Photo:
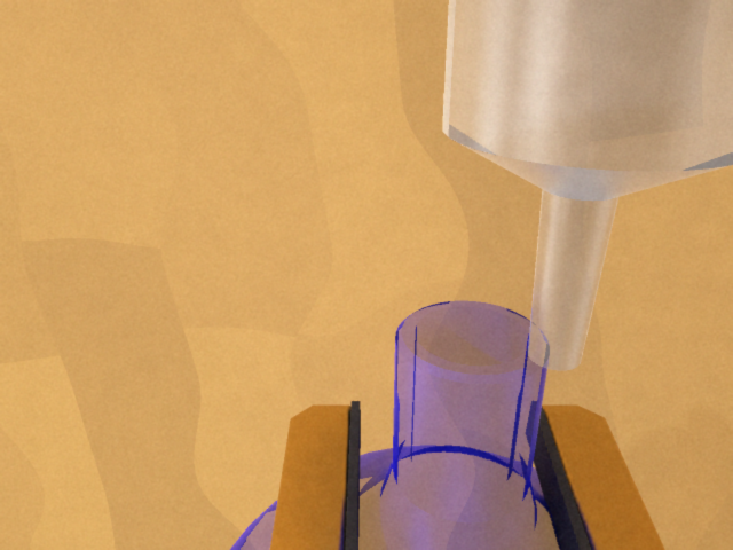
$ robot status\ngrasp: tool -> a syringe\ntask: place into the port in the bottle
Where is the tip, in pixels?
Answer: (554, 355)

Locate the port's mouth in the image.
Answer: (471, 333)

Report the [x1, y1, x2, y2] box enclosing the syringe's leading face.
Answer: [527, 342, 581, 370]

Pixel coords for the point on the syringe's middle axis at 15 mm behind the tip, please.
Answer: (594, 98)

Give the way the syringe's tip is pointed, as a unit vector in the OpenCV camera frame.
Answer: [0.00, 0.90, 0.43]

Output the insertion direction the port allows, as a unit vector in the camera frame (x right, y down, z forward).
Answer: [0.00, 0.90, 0.43]

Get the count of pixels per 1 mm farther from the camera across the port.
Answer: 8.0

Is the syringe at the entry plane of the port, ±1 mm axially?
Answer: yes

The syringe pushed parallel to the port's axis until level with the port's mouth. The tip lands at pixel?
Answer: (553, 358)

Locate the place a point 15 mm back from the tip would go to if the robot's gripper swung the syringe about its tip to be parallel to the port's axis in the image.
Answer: (594, 98)

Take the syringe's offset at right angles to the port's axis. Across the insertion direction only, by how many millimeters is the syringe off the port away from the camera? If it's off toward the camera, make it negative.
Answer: -1 mm

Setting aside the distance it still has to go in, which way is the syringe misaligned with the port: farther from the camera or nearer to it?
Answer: Nearer

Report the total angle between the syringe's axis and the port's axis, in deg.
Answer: 0.0 degrees
